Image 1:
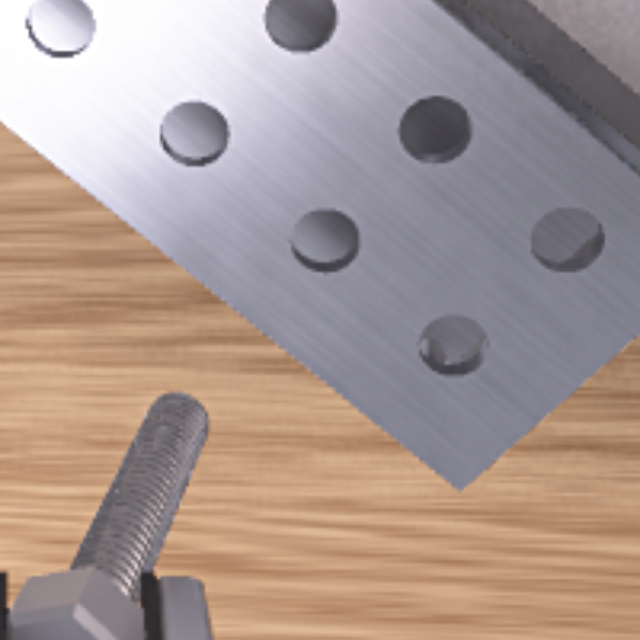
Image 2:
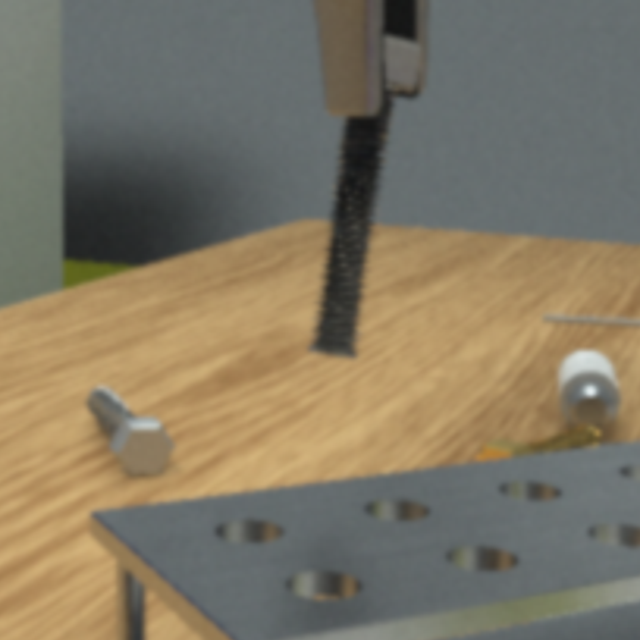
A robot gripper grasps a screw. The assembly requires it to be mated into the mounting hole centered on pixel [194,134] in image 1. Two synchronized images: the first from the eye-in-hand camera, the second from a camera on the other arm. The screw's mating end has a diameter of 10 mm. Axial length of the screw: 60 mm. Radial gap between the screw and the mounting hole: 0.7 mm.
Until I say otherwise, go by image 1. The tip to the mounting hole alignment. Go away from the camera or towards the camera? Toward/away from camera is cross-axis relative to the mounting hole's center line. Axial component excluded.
towards
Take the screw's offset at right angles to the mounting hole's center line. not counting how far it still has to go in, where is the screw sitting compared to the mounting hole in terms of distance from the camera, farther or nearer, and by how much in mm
farther, 39.9 mm
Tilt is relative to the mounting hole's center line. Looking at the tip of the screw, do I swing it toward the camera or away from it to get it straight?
Toward
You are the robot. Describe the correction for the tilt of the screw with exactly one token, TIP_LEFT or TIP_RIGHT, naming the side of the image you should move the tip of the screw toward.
TIP_LEFT
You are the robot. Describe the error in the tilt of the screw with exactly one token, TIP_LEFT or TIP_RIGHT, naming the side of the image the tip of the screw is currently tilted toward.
TIP_RIGHT
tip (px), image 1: (179, 419)
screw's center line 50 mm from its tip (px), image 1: (88, 621)
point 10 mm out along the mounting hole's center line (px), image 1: (192, 155)
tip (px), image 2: (332, 354)
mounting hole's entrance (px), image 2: (529, 491)
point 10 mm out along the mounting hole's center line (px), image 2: (533, 438)
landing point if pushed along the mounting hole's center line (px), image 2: (328, 459)
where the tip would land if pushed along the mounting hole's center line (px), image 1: (185, 352)
